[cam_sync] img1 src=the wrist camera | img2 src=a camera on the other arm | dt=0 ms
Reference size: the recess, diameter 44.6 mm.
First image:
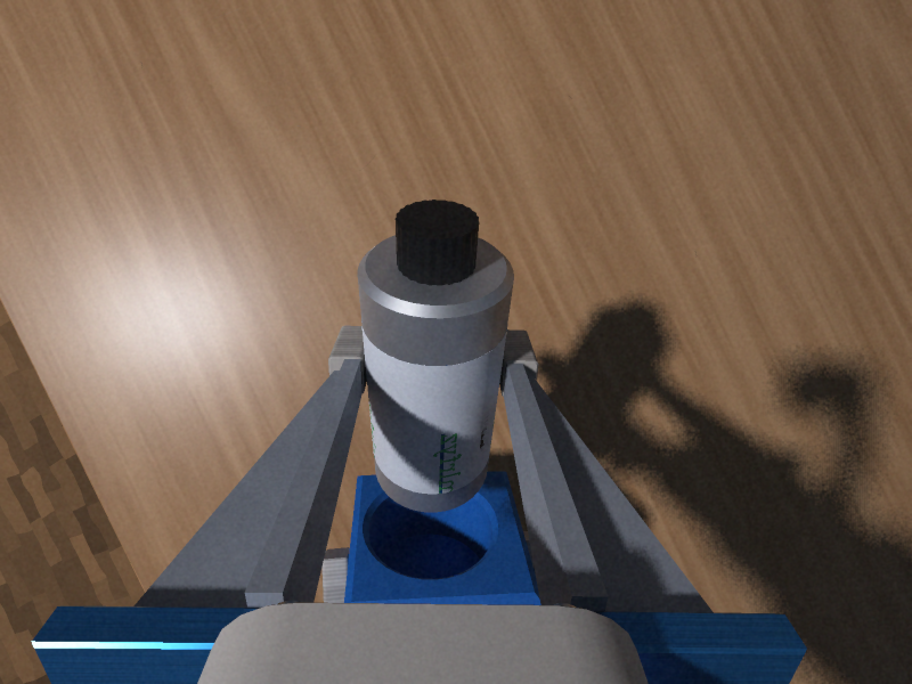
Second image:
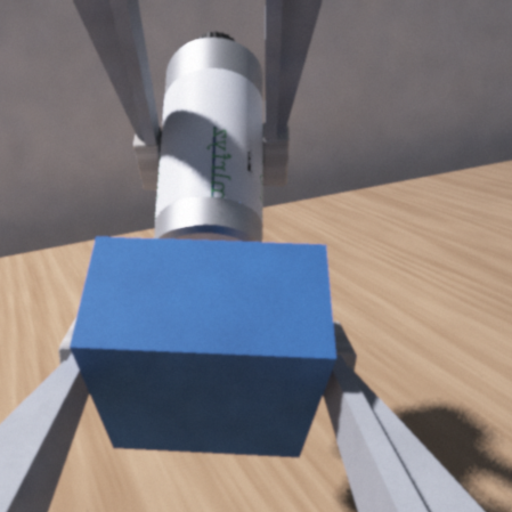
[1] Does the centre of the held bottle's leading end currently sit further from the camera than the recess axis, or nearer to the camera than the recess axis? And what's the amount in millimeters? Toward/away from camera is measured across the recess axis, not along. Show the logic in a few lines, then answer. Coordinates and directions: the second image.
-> The second image: leading end at (207,258), recess at (203,307)
The first image: leading end at (431,465), recess at (430,522)
Let g be the gap along the axis, d the offset away from the second image's camera, and s the offset to the right in the second image
s ≈ 0.1 mm
In the second image it looks 17.4 mm out along the axis: 0.8 g - 0.6 d = 17.4
In the first image it looks 18.6 mm out along the axis: 0.71 g + 0.7 d + 0.1 s = 18.6
Solving: g = 23.7 mm, d = 2.6 mm
Final answer: 2.6 mm further
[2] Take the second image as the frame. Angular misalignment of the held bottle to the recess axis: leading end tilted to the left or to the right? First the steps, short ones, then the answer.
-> Leading end at (207,258)
50 mm back along its center line: (212,140)
If it were straight, that would be at (215,165)
The difference has a component of 4.5 px to the left
At about 2.55 px/mm, that's 4.5 / 2.55 = 1.8 mm
Its back end leans asin(1.8 / 50) = 2° that way, so its leading end points to the right
Final answer: Right
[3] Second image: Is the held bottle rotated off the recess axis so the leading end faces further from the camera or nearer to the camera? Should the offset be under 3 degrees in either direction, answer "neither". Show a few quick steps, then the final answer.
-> Leading end at (207,258)
50 mm back along its center line: (212,140)
If it were straight, that would be at (215,165)
The difference has a component of 27.2 px nearer to the camera
At about 2.16 px/mm, that's 27.2 / 2.16 = 12.6 mm
Its back end leans asin(12.6 / 50) = 15° that way, so its leading end points further from the camera
Final answer: Further
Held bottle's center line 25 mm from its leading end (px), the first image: (432,417)
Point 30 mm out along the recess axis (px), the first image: (432,455)
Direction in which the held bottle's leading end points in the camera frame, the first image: [-0.04, 0.76, 0.65]
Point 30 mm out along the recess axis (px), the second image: (208,239)
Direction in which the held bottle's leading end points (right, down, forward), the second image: [-0.03, 0.95, -0.31]
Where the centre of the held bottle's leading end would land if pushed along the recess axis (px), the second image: (203,312)
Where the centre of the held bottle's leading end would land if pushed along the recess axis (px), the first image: (430,517)
